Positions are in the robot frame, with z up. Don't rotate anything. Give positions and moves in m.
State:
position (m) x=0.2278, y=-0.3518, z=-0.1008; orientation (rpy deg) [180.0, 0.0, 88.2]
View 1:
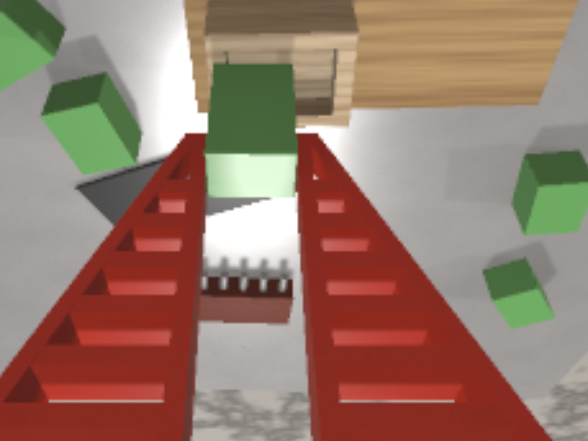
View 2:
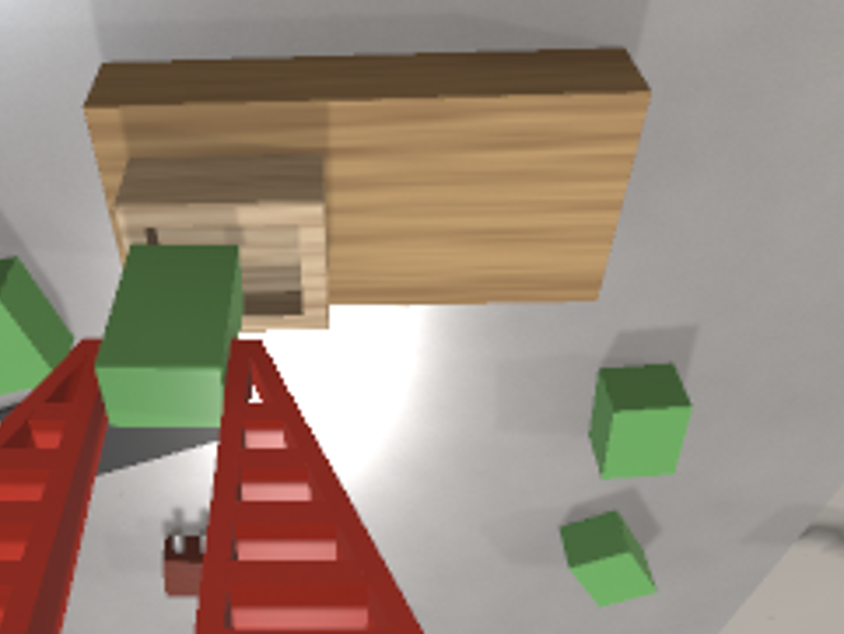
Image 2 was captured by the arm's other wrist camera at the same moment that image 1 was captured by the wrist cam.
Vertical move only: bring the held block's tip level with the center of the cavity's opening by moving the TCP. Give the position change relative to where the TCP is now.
x=0.0000, y=0.0000, z=-0.0003
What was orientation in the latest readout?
[180.0, 0.0, 88.2]
